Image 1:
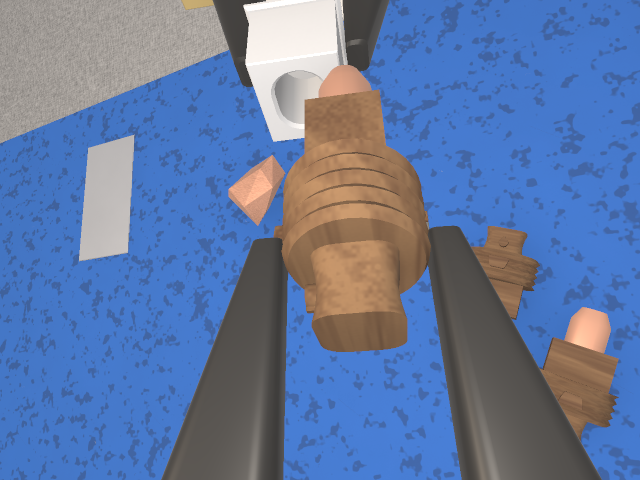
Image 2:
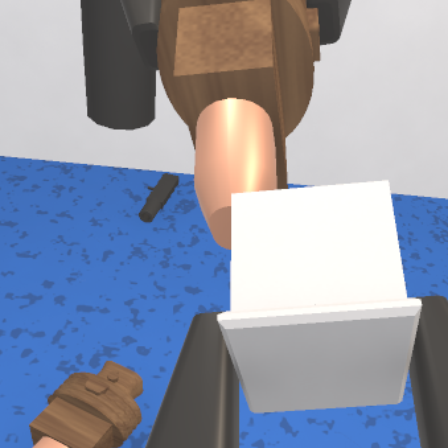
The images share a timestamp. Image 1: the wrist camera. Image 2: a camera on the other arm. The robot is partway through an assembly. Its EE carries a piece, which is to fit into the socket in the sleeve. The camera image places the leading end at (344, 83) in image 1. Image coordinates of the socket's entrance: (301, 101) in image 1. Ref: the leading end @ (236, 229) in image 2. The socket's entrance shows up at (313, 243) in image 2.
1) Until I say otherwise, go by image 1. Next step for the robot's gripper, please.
Move the piece 12.1 mm left and 6.6 mm away from the camera. Then guide it straight in.
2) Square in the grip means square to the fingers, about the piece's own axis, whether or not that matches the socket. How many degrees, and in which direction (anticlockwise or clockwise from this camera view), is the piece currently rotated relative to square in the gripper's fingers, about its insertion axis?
3°, anticlockwise
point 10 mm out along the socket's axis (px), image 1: (301, 127)
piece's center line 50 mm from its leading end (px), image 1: (355, 242)
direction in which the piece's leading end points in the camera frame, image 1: [-0.02, -0.86, 0.51]
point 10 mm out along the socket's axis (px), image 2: (310, 199)
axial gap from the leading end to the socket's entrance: 0.6 mm
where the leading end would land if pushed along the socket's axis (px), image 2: (236, 231)
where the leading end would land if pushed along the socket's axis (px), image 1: (344, 81)
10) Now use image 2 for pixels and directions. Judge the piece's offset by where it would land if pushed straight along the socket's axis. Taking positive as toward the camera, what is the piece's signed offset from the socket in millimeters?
+4.0 mm
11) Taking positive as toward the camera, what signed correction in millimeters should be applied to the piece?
-4.0 mm
